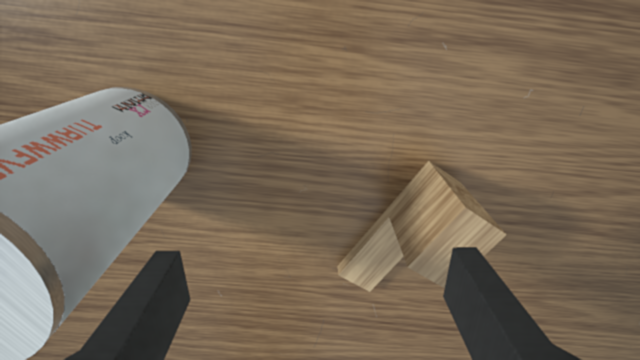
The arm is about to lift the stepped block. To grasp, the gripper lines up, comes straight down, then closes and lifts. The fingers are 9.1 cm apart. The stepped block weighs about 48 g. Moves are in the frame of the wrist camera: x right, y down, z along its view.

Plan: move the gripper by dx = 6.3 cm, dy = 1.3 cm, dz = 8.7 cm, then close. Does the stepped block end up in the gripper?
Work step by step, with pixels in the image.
Open fingertips: [348, 256] and [499, 254]
Their height above the table: 2.9 cm
Way in: clear.
The fingers overlap it by 2.8 cm from their tips.
They meet a corner or a slope.
That's too steep for friction to hold.
Answer: No.

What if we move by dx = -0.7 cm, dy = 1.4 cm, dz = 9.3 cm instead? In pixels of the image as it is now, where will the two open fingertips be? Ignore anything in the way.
[233, 257] and [380, 256]
